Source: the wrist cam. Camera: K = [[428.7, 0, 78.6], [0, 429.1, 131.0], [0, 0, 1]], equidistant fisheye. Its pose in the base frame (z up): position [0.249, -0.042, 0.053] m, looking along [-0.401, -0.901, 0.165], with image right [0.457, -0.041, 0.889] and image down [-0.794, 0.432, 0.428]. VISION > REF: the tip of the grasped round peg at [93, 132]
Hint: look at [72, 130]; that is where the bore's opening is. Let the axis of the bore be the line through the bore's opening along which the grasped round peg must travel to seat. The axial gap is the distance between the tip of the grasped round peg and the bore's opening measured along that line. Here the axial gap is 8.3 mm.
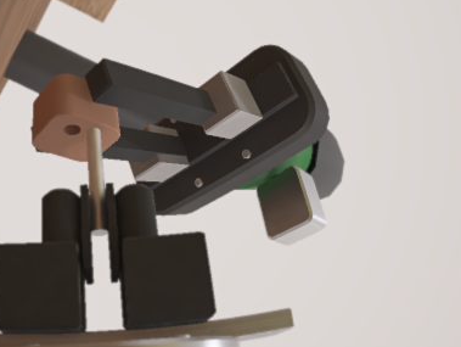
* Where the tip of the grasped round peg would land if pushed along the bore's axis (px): [91, 112]
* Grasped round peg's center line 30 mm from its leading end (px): [98, 212]
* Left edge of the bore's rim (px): [63, 130]

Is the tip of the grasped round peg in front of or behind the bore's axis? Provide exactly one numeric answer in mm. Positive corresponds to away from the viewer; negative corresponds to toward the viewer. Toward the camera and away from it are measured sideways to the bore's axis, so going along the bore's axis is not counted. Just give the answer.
-9.8

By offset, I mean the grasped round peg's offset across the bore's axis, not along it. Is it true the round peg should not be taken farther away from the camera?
No

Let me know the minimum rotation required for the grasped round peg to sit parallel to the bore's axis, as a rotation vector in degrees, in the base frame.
[1, 0, 1]

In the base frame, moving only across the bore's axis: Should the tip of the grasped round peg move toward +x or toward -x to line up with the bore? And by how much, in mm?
-x, 11.2 mm
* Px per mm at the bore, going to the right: 2.7

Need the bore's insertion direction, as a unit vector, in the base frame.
[0.40, -0.87, -0.28]

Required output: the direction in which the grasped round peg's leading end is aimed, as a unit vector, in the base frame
[0.38, -0.88, -0.27]
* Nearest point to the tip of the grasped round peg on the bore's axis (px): [72, 148]
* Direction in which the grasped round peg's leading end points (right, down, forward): [-0.03, -0.80, 0.60]

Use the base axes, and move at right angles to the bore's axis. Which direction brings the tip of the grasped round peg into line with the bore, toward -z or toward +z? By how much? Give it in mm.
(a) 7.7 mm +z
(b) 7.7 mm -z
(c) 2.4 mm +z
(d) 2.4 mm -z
d
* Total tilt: 1°
